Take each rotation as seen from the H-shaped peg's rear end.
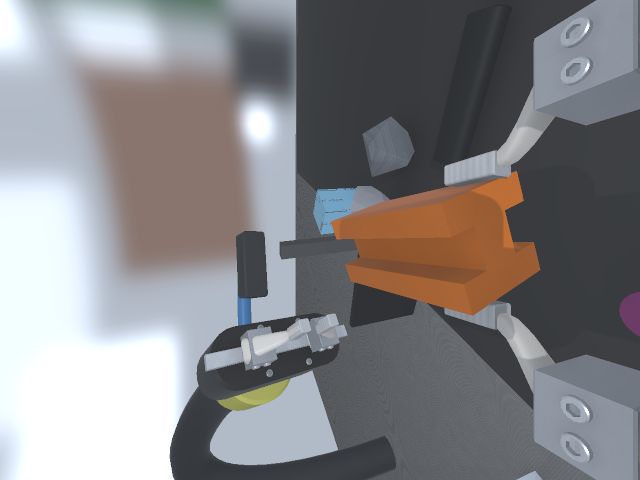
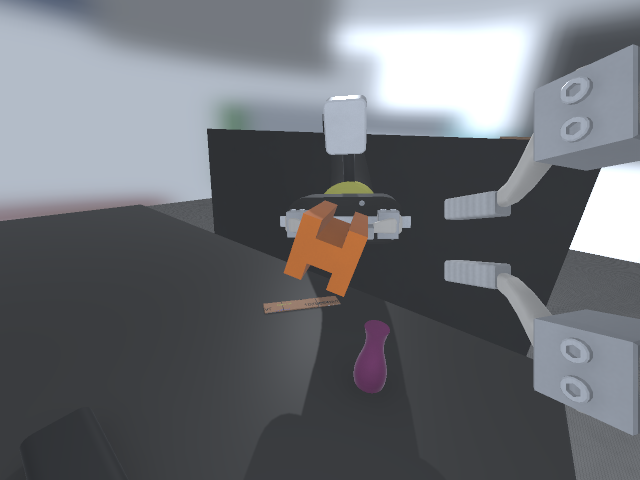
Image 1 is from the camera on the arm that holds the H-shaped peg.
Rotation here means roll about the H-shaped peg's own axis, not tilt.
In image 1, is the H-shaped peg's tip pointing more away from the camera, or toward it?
Away

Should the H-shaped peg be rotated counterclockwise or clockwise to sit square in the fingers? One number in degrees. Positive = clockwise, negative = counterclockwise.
20.5
